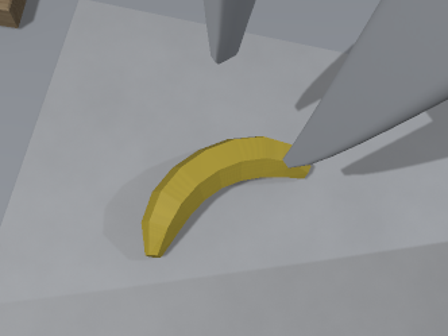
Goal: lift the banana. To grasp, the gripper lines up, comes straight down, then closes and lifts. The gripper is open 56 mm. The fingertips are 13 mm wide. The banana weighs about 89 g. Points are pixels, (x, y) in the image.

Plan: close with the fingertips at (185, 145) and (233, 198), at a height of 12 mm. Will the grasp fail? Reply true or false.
false
